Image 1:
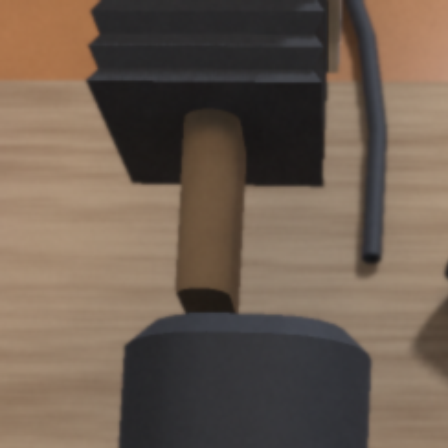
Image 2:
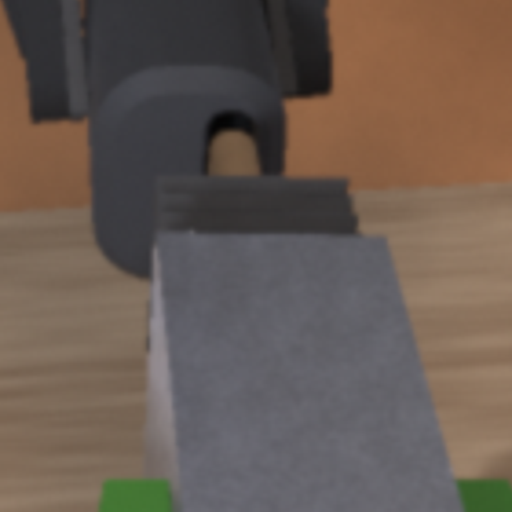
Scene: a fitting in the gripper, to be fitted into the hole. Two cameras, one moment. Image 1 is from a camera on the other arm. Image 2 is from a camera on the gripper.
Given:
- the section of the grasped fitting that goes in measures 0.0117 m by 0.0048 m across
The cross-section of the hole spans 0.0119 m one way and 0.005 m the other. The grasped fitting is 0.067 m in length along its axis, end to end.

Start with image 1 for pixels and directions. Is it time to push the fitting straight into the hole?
Yes. It's lined up and straight, so push it straight in.

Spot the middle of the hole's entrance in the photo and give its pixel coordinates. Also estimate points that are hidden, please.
(204, 338)

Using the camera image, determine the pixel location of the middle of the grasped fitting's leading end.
(207, 306)

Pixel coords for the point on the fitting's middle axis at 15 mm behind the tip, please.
(216, 140)

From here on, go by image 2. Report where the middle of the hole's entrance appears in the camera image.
(228, 159)

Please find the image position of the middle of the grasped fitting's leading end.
(230, 175)

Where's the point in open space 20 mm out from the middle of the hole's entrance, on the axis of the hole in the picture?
(248, 278)

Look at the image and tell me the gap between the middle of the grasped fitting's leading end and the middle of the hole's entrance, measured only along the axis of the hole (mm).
2.8

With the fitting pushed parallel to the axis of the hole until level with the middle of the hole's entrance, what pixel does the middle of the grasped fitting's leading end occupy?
(227, 159)

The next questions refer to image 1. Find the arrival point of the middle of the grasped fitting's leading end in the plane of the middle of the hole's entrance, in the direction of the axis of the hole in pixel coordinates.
(206, 338)
